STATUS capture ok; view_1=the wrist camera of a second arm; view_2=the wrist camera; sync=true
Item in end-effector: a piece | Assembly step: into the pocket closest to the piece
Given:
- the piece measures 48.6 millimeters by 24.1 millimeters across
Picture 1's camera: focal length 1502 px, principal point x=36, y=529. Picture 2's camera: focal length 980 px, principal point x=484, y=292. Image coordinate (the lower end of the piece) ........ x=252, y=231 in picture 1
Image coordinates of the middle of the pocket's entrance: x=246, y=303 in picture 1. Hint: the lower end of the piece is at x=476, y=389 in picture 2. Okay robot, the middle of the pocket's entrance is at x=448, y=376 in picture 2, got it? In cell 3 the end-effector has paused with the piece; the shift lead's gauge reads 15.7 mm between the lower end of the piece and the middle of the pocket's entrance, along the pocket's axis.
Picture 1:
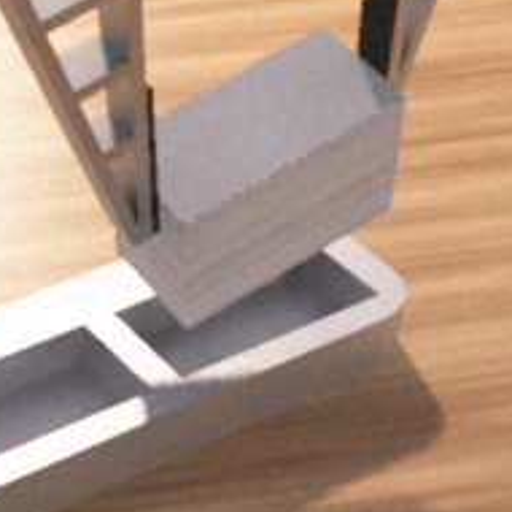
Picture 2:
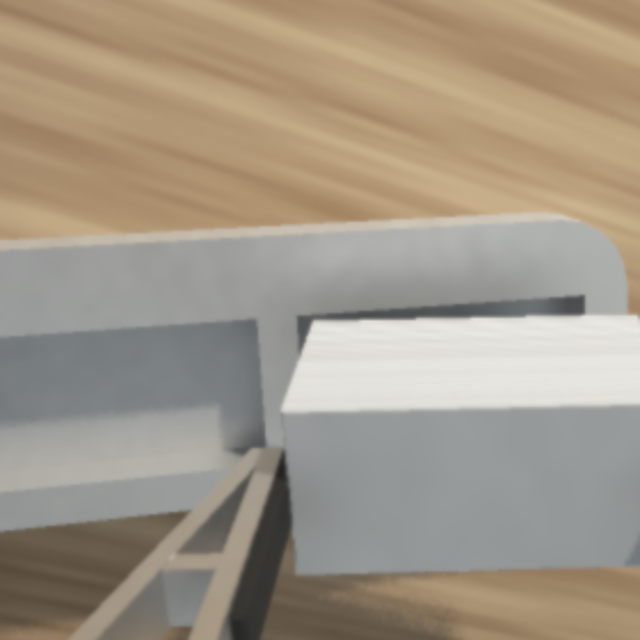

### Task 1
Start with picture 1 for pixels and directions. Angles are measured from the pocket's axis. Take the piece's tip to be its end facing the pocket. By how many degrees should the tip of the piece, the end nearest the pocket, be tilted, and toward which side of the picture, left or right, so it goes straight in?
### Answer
2.7° to the left

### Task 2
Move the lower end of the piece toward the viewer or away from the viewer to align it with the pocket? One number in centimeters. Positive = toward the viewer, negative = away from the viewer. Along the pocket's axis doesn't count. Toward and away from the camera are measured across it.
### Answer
0.24

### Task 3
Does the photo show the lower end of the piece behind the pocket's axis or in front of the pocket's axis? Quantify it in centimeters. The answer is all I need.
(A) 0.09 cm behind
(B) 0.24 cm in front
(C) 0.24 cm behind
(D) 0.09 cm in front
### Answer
C

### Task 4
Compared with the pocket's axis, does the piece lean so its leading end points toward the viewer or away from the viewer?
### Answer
away

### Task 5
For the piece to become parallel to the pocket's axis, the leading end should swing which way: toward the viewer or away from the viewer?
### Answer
toward
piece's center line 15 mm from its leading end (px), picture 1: x=254, y=177
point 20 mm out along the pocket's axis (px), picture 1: x=254, y=219
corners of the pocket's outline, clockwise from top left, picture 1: x=110, y=312, x=304, y=235, x=380, y=294, x=181, y=379
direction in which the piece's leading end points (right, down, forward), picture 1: [0.10, 0.50, 0.86]
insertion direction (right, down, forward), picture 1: [0.02, 0.70, 0.71]
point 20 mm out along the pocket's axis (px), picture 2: x=473, y=410
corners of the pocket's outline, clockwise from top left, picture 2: x=296, y=315, x=585, y=295, x=586, y=431, x=305, y=460
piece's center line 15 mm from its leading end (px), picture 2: x=478, y=436
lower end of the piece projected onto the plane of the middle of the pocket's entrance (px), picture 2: x=456, y=364
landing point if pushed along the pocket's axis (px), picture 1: x=246, y=296
